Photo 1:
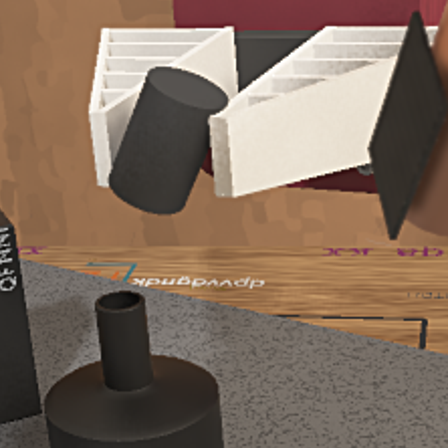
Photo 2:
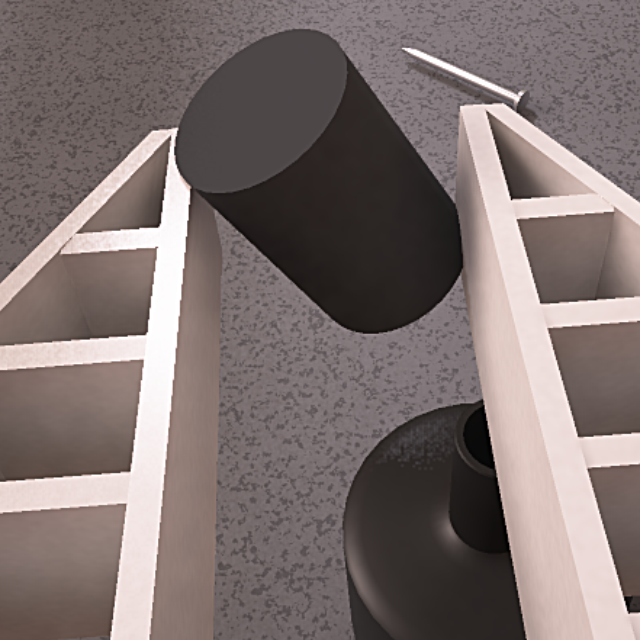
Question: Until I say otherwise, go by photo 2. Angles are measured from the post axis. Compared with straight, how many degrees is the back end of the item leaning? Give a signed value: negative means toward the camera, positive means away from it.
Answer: -9.5°
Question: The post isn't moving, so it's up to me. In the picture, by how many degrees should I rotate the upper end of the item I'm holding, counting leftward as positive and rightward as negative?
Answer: -25.2°
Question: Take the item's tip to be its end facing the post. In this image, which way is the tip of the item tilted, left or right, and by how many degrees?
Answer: Right, 25.2 degrees
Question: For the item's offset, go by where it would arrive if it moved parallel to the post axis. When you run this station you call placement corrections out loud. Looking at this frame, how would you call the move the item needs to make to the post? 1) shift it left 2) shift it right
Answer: 2
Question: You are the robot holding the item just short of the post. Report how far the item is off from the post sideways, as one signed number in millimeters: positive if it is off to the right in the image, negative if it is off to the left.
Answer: -12.6 mm
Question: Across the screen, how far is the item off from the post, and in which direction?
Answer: 12.6 mm to the left
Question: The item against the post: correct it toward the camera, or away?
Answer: toward the camera
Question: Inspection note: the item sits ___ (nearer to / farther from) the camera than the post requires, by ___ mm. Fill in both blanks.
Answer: Farther from, 1.9 mm
